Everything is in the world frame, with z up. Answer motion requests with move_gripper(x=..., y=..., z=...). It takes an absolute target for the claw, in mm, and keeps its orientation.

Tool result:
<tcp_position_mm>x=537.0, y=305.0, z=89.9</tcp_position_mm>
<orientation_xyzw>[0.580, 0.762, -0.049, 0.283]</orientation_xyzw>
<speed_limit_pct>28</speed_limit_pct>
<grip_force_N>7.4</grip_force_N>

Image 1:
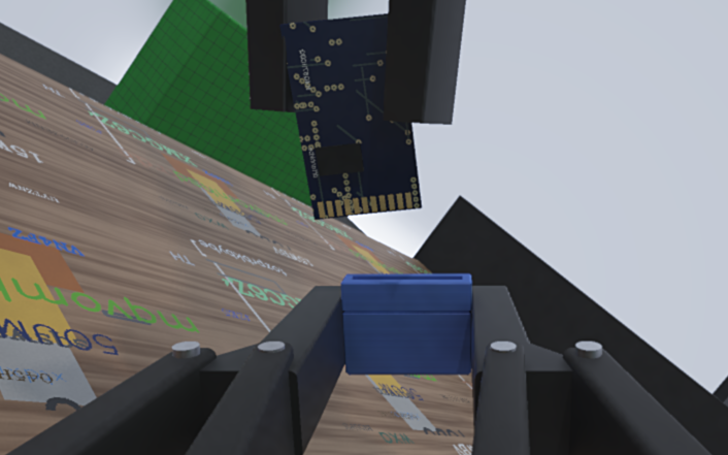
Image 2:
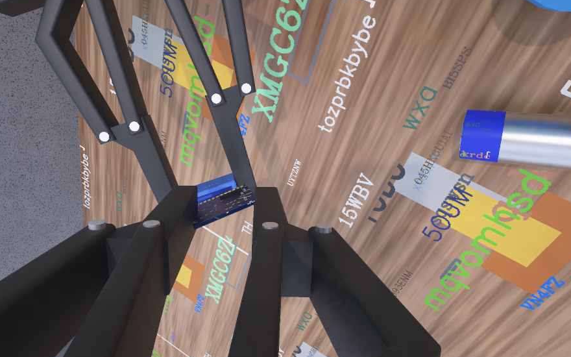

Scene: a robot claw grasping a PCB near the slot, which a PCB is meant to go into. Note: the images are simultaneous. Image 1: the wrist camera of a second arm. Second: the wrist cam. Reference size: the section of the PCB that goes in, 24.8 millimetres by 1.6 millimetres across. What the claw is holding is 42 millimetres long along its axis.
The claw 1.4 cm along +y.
move_gripper(x=537.0, y=319.0, z=89.9)
